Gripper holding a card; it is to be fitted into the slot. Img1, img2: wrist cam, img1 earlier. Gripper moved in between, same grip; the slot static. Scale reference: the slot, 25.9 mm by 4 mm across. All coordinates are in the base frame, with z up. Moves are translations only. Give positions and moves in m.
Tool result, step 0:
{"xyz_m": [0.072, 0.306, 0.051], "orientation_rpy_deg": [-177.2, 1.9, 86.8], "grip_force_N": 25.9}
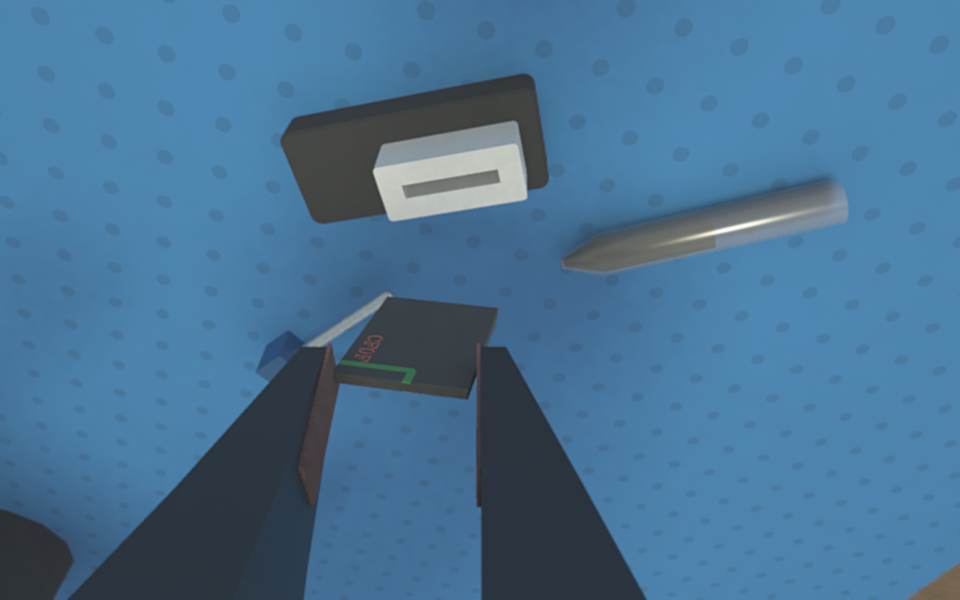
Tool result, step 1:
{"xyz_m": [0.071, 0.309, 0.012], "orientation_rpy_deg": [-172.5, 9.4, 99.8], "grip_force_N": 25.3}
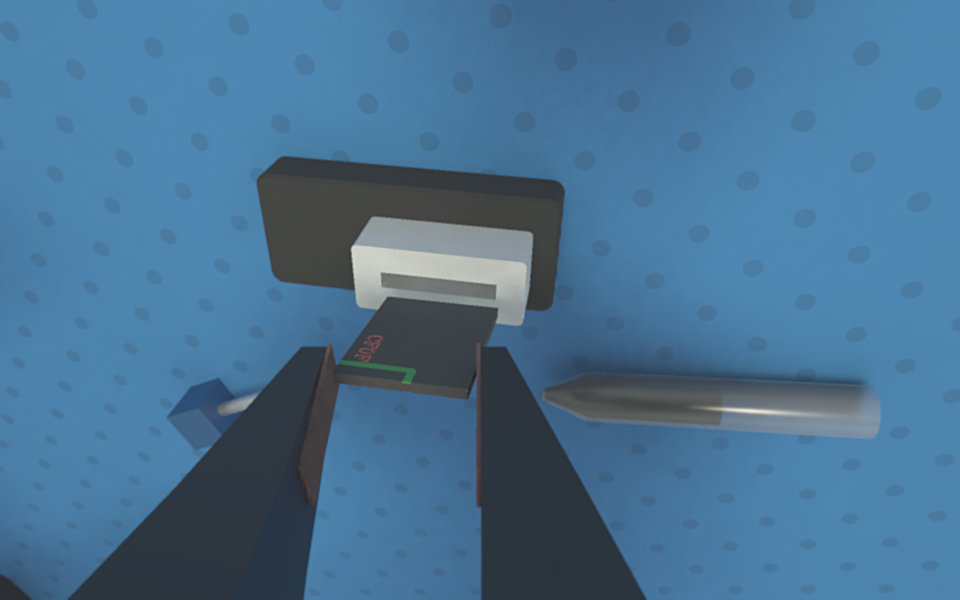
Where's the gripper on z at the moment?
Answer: 0.012
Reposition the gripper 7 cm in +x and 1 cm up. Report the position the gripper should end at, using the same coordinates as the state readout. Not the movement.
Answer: [0.141, 0.309, 0.022]
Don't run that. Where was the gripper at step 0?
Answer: [0.072, 0.306, 0.051]
